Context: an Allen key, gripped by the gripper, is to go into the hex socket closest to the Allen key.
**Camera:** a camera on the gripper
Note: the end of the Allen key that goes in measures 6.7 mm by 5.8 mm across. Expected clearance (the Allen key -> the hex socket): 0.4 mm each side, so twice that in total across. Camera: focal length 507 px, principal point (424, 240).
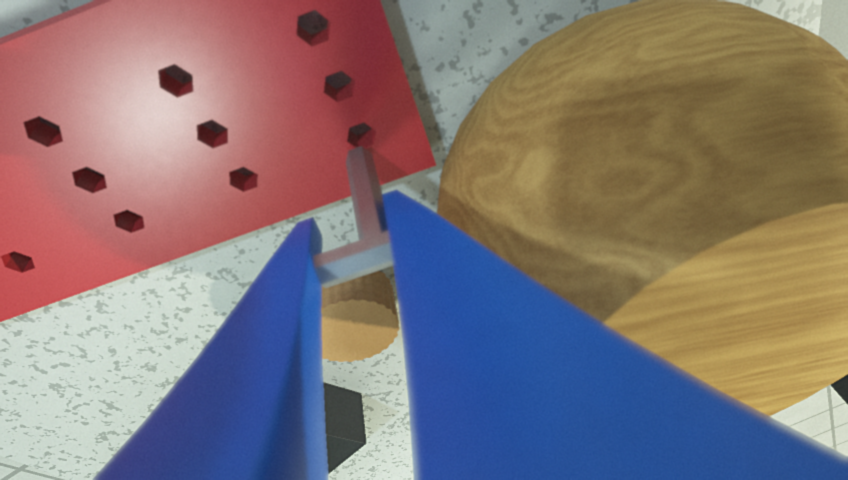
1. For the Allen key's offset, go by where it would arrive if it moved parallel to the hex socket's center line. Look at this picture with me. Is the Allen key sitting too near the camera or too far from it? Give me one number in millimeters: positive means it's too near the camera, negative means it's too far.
-3.7 mm

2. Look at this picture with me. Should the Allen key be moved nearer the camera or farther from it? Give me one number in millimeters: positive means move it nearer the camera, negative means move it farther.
+3.7 mm

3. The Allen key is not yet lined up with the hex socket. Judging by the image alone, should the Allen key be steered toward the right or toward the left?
Toward the right

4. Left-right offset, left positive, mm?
1.5 mm

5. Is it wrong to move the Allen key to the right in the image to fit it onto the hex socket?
No
